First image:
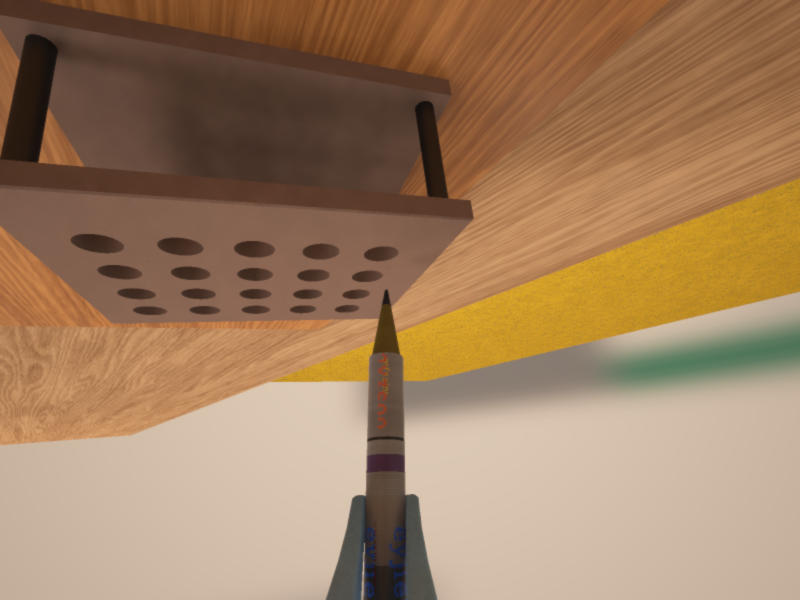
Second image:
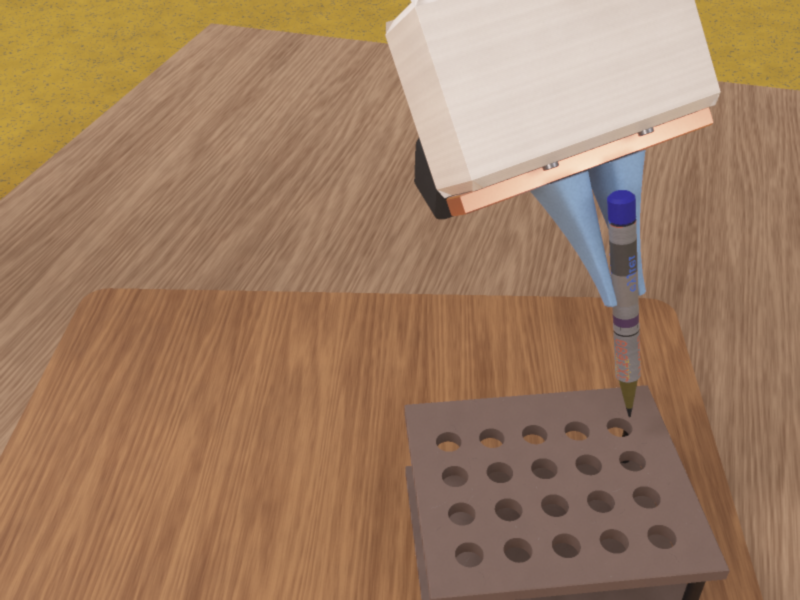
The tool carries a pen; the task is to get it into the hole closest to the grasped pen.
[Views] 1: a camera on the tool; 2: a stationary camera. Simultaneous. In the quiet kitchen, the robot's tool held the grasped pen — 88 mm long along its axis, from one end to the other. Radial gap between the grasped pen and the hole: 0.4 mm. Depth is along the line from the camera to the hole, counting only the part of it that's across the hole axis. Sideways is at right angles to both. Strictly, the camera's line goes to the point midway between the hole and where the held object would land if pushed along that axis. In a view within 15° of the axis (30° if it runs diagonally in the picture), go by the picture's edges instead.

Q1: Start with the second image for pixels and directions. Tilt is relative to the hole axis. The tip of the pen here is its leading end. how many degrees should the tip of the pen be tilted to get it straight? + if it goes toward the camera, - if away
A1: -4°
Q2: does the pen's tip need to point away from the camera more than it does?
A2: yes
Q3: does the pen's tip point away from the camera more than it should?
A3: no
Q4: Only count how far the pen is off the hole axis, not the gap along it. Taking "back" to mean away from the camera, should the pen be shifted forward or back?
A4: back
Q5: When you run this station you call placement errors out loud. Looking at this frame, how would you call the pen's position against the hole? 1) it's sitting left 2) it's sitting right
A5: 2
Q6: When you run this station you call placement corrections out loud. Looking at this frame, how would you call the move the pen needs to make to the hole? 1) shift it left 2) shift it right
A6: 1
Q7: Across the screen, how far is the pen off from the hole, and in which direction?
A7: 2.6 mm to the right
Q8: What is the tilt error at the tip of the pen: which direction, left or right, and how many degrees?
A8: Right, 11°
